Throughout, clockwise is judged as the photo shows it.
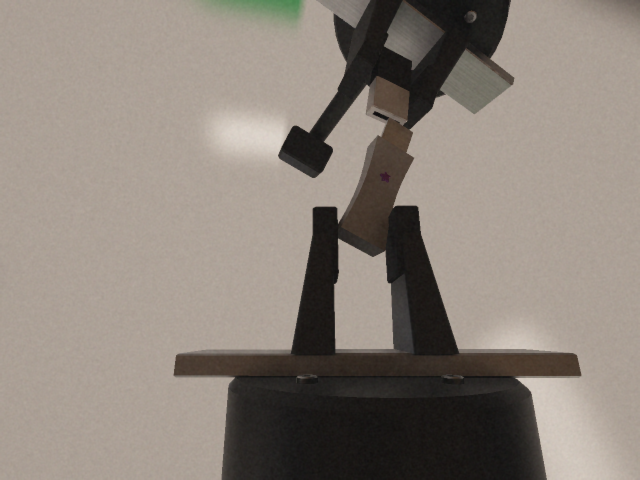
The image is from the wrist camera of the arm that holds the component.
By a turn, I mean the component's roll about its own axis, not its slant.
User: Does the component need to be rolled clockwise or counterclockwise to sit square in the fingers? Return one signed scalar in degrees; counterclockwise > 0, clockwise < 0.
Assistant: +23
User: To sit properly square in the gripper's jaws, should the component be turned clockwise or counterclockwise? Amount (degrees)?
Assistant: counterclockwise, 23°
